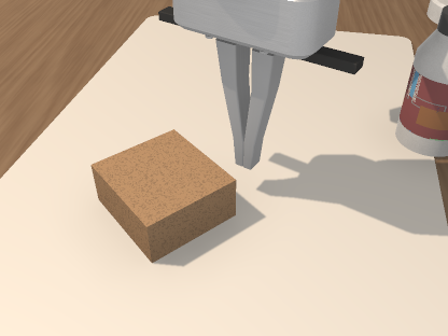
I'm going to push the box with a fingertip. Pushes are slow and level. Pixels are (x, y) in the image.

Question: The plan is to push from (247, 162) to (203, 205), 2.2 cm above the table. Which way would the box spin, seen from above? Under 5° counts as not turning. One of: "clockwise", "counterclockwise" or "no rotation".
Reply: clockwise
